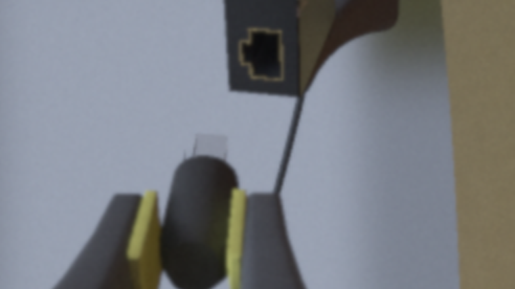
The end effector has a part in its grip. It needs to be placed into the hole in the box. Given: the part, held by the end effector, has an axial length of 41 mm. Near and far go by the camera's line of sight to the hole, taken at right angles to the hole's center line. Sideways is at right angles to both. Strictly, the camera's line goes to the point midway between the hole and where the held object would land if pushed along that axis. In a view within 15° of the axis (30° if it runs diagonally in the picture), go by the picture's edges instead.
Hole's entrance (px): (265, 54)
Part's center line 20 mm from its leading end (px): (203, 205)
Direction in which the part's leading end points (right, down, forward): [-0.01, -0.48, 0.88]
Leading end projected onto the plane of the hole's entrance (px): (242, 100)

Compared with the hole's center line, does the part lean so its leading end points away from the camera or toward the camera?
Away

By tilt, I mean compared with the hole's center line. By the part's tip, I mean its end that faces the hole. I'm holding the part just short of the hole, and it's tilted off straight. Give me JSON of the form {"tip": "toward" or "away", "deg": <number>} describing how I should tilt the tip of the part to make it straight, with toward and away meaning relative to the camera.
{"tip": "toward", "deg": 11.8}

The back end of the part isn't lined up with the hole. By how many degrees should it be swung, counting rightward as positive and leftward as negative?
-8.7°

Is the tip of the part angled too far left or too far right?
Too far left

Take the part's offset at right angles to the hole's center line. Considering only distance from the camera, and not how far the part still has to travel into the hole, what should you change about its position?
Move it closer to the camera

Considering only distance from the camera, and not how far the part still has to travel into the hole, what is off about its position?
It is too far from the camera

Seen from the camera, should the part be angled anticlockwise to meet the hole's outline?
Yes

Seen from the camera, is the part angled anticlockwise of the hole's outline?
No
